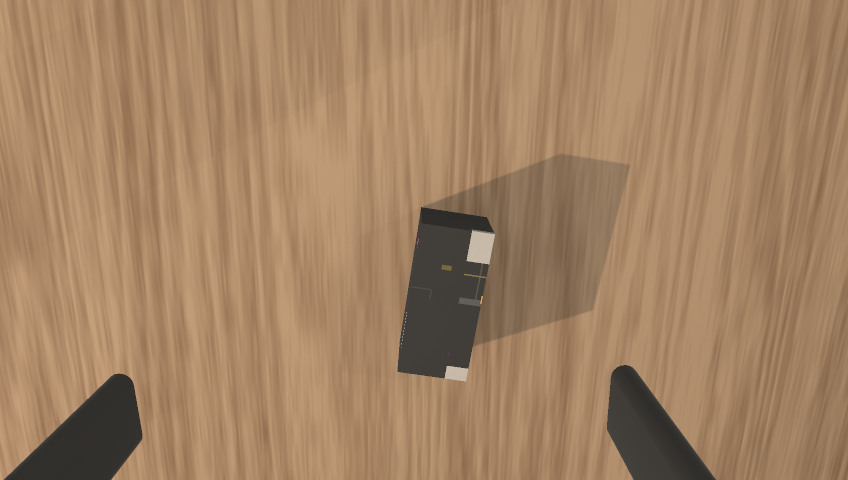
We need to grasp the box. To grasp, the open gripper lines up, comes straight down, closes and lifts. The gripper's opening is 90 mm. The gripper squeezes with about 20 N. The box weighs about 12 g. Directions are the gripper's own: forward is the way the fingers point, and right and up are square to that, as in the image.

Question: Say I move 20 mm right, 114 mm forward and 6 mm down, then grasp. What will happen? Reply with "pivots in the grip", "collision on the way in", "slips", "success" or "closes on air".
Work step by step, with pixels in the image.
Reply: Open fingertips: (333, 257) and (565, 253)
Their height above the table: 21 mm
Way in: clear.
The fingers overlap it by 7 mm from their tips.
Width at the pads: 29 mm
Once gripped, the pads press on it about 10° from head-on.
Weight: about 12 g
Center of mass: (443, 292), 19 mm horizontally from the middle of where it's gripped
The pads can hold that.
Answer: success

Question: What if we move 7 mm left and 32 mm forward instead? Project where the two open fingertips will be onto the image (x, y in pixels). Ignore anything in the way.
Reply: (171, 336) and (537, 330)

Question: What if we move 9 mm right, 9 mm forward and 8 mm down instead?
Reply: (207, 415) and (633, 408)

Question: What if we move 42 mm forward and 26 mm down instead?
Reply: (225, 408) and (553, 403)
